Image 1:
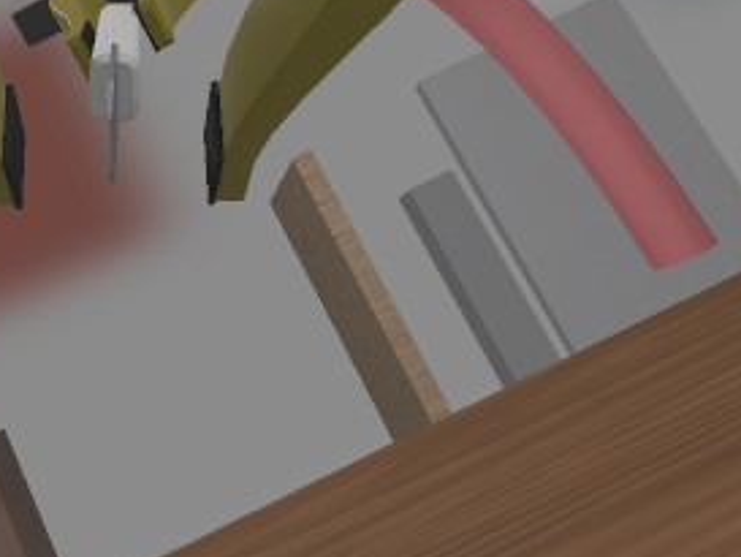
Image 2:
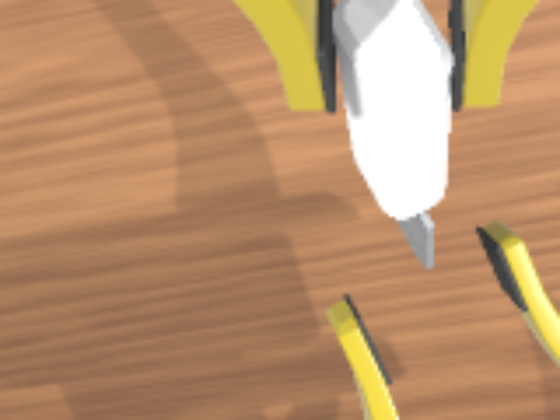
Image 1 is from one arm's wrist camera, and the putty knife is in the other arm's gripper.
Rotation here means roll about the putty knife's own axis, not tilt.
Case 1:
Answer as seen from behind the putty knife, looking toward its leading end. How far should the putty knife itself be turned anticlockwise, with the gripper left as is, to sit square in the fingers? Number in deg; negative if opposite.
-27
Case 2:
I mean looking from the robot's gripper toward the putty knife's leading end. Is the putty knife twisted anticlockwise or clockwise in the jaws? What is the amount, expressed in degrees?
27° anticlockwise
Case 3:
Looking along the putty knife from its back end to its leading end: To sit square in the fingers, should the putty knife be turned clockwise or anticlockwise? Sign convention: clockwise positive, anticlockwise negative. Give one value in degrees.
27
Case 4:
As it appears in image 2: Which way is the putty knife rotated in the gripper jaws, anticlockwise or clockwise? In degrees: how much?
27° anticlockwise
